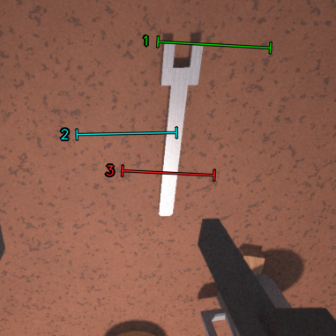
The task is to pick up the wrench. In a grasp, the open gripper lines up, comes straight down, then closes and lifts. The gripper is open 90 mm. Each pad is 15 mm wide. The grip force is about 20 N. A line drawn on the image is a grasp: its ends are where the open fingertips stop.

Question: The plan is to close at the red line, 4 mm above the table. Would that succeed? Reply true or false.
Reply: true
